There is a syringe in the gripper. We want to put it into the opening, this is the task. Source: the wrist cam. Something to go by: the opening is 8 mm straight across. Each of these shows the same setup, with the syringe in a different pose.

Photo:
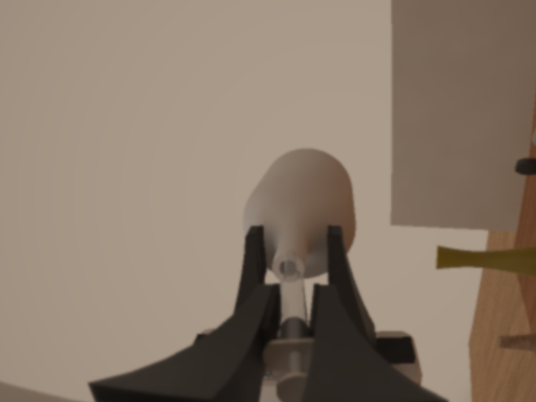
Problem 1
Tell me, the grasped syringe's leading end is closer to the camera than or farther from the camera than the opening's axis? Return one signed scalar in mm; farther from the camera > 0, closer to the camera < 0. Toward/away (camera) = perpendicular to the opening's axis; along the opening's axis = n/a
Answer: -8.3

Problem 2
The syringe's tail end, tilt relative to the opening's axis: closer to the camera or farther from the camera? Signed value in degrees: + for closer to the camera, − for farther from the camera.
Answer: 2

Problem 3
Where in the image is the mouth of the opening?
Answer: (288, 268)

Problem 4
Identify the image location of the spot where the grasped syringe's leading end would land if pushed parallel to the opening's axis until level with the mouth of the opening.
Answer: (291, 251)

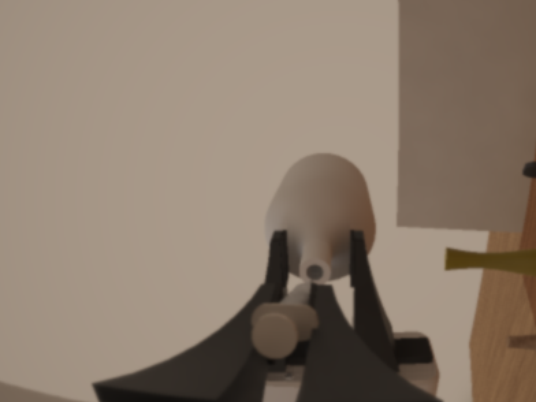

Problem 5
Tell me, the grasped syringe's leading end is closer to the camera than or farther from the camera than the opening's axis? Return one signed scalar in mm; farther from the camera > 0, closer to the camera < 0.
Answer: 1.4

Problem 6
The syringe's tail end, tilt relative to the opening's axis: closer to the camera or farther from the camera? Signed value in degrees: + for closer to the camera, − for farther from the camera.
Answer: 20

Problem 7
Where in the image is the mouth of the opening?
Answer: (314, 272)

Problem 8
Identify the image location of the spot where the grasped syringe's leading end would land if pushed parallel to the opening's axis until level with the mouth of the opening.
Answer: (312, 275)

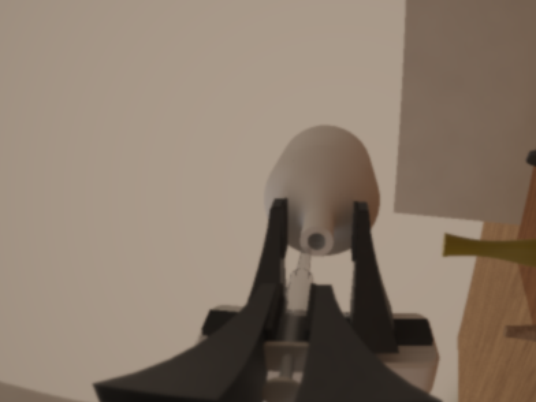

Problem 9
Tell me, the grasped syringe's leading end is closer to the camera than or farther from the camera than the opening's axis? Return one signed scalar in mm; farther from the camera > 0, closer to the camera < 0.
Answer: 3.8

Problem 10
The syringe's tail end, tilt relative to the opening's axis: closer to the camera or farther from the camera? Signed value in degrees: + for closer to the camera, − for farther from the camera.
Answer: 0

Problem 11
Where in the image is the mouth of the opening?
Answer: (316, 241)

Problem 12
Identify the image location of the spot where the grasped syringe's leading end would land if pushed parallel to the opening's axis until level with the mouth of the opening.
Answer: (306, 248)

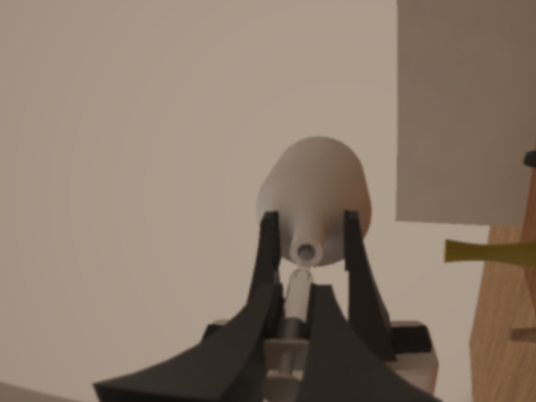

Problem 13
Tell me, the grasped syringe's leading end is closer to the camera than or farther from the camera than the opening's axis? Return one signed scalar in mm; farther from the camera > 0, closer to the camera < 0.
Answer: 0.0

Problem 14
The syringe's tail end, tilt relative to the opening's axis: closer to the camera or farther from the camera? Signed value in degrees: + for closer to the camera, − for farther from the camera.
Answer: 0

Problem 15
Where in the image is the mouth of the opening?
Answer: (306, 252)

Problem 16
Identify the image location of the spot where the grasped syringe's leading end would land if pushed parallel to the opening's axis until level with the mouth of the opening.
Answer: (306, 252)

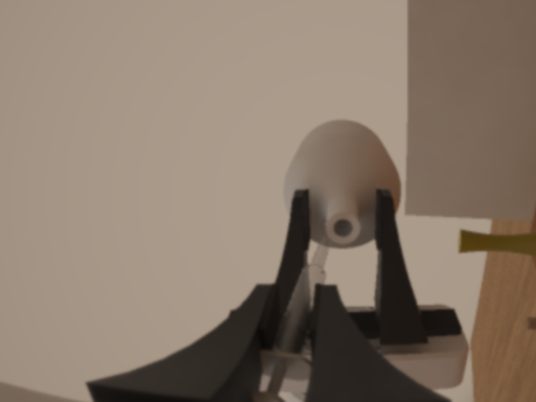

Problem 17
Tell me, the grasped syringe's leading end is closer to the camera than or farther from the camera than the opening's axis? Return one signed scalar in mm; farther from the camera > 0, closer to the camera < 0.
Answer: 5.3

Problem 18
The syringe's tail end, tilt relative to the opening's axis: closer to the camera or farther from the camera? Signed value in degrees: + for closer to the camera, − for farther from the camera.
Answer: -9

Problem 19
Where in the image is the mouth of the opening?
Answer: (343, 228)

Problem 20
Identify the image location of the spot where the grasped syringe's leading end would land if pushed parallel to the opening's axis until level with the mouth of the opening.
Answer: (325, 239)

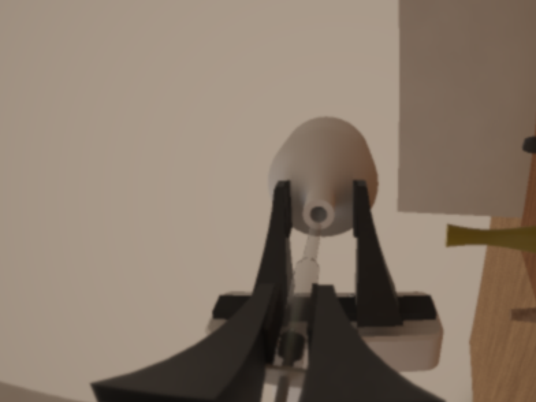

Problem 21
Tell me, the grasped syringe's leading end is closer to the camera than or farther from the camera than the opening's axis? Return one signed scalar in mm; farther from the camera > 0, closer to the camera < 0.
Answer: -1.8

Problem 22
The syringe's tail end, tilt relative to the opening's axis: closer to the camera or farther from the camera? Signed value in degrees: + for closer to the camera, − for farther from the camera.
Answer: -20

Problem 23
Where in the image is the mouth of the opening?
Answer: (318, 214)

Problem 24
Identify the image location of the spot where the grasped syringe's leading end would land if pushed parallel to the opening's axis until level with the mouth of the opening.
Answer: (318, 210)
